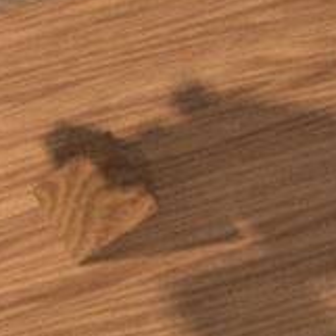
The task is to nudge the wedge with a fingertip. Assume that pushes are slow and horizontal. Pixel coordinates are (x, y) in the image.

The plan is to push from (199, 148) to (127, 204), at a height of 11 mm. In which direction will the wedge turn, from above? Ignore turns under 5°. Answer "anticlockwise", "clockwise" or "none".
clockwise
